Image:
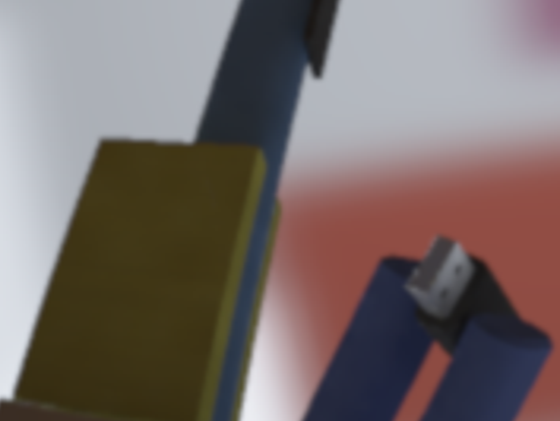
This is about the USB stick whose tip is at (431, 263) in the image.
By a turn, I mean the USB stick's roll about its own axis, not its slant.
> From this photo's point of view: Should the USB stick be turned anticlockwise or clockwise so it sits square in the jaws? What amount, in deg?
9° clockwise

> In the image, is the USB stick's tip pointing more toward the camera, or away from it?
Toward
